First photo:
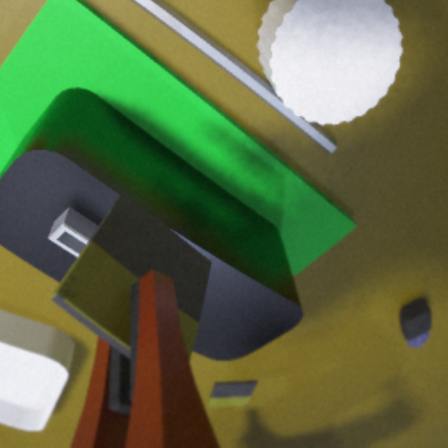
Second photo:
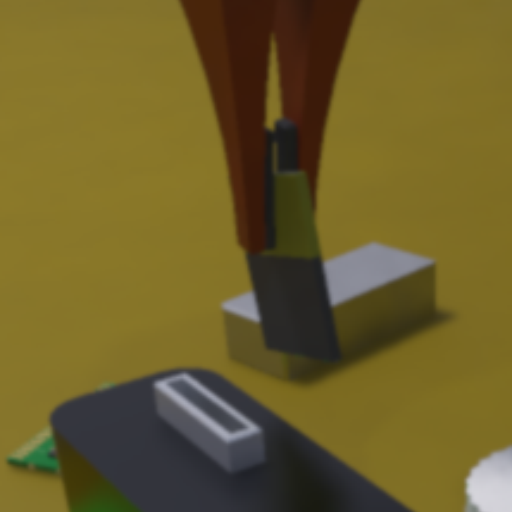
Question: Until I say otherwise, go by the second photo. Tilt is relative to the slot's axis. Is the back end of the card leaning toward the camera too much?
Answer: No

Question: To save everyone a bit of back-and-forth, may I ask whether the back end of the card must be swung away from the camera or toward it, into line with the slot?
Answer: Toward

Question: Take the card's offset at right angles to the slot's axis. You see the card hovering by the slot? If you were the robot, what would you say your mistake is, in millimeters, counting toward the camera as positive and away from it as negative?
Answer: -8.8 mm

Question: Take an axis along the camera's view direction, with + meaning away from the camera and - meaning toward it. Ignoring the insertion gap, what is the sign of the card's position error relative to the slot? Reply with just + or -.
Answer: +

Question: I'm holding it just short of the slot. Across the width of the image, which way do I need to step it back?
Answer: To the left.

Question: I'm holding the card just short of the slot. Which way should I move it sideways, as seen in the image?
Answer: Left.

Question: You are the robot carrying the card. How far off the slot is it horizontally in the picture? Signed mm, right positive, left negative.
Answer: +18.5 mm

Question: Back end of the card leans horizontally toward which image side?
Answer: Left

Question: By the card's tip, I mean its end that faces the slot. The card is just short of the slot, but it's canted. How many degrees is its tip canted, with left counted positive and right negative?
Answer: -7°

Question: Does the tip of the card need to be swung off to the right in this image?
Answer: No.
